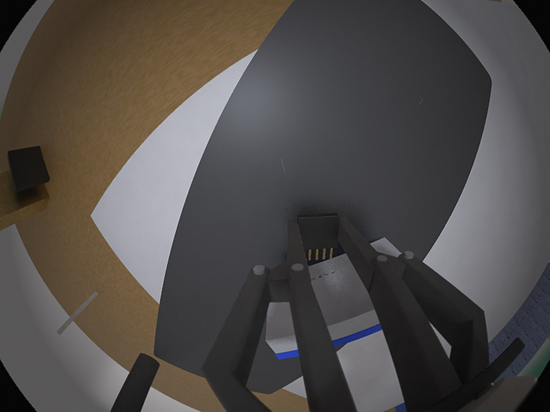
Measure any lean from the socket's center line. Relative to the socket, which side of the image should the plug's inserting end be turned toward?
Right
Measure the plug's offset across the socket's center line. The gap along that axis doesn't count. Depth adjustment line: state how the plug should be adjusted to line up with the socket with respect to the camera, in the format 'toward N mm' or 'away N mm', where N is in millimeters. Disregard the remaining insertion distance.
toward 3.8 mm
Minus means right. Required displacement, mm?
1.6 mm
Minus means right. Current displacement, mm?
-1.6 mm
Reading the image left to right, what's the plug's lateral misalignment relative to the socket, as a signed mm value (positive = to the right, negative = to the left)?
+1.6 mm
